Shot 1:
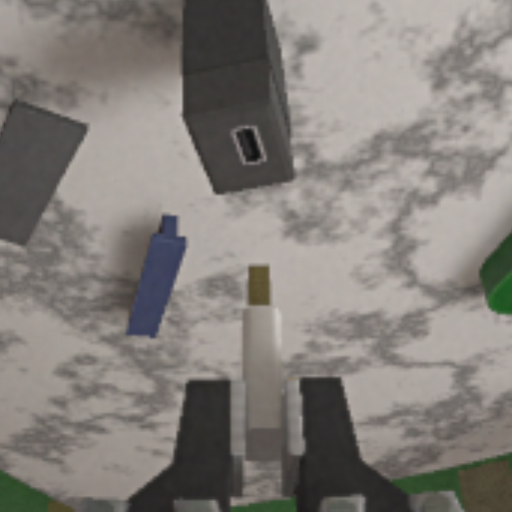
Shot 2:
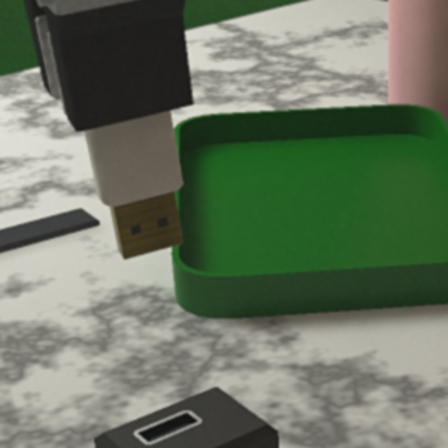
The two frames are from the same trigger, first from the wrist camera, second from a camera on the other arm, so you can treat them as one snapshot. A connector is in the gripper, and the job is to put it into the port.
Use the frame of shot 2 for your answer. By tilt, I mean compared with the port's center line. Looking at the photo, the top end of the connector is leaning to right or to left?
left
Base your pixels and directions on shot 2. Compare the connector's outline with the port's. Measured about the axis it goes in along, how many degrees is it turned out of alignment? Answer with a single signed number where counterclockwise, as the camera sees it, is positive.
-15 degrees
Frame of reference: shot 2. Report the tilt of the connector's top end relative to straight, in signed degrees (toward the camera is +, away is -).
+3°
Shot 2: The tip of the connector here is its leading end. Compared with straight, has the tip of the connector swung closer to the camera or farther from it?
farther
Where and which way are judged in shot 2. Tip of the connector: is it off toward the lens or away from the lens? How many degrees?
Away from the lens, 3°
